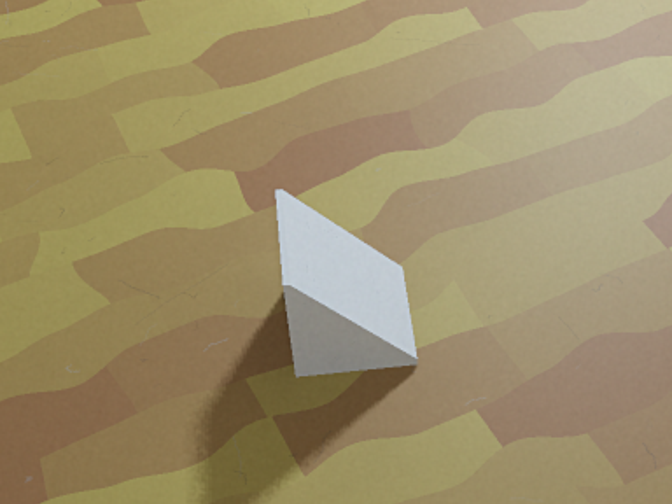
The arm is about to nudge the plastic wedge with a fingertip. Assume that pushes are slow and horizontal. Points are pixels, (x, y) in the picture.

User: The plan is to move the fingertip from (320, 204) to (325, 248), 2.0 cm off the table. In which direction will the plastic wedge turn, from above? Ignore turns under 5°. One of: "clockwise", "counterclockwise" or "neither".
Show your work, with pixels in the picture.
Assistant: In the picture, it goes mostly down.
The center of mass is at (330, 294). Projected to the push's height, it's at (329, 284).
The push's line passes through the center of mass.
Pushing down, through the center of mass, slides it with almost no turn.
Answer: neither
